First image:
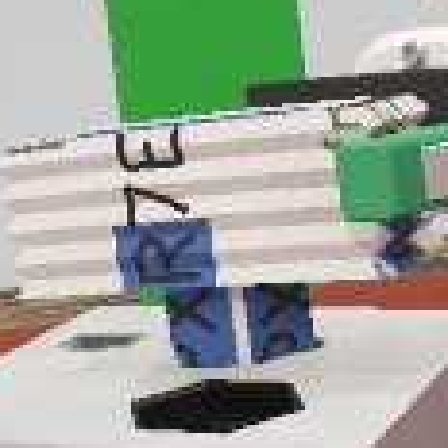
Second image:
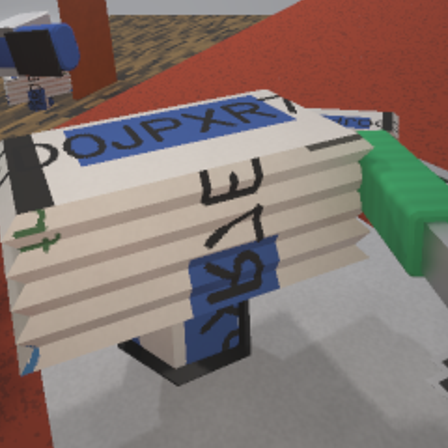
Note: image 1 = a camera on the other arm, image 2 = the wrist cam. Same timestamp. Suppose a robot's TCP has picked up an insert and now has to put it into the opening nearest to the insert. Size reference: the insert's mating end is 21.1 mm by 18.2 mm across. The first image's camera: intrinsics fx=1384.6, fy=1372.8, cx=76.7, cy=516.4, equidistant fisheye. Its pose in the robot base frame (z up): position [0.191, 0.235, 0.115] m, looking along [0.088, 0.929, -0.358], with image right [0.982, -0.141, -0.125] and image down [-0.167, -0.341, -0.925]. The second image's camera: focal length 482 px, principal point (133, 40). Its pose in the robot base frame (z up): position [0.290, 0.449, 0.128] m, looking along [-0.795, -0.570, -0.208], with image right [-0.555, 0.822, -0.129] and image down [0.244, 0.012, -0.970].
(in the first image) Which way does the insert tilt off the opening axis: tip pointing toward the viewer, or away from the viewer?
toward
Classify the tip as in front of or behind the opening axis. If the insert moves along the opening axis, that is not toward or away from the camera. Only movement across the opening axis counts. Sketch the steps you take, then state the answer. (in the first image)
The first image: tip at (242, 350), opening at (215, 404)
The second image: tip at (182, 315), opening at (185, 320)
Let g be the gap along the axis, d the offset away from the first image's camera, and s the offset to the right in the first image
s ≈ 4.3 mm
In the first image it looks 7.0 mm out along the axis: 0.96 g + 0.29 d = 7.0
In the second image it looks 0.7 mm out along the axis: 0.74 g - 0.49 d - 0.47 s = 0.7
Solving: g = 6.2 mm, d = 3.7 mm
=> behind
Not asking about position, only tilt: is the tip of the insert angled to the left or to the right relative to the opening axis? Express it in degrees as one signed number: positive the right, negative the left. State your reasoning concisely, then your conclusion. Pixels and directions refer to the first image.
Tip at (242, 350)
30 mm back along its center line: (211, 131)
If it were straight, that would be at (220, 131)
The difference has a component of 8.9 px to the left
At about 7.68 px/mm, that's 8.9 / 7.68 = 1.2 mm
Its back end leans asin(1.2 / 30) = 2° that way, so its tip points to the right
=> 2
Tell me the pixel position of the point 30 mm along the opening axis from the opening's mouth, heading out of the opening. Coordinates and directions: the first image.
(192, 184)
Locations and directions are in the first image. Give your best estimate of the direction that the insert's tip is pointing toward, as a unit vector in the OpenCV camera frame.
[0.16, 0.94, 0.31]
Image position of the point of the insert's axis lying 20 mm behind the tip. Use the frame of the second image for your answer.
(175, 206)
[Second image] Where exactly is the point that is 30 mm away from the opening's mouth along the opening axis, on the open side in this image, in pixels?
(166, 167)
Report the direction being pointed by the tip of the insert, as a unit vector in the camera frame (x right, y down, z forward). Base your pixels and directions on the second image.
[0.07, 0.97, 0.21]
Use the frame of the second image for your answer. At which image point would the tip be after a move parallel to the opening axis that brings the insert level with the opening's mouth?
(186, 347)
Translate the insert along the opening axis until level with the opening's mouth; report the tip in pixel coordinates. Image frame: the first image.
(246, 393)
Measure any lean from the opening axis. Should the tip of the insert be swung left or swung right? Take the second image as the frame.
It should be swung right.
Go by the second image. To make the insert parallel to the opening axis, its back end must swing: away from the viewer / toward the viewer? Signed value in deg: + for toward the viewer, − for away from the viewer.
0
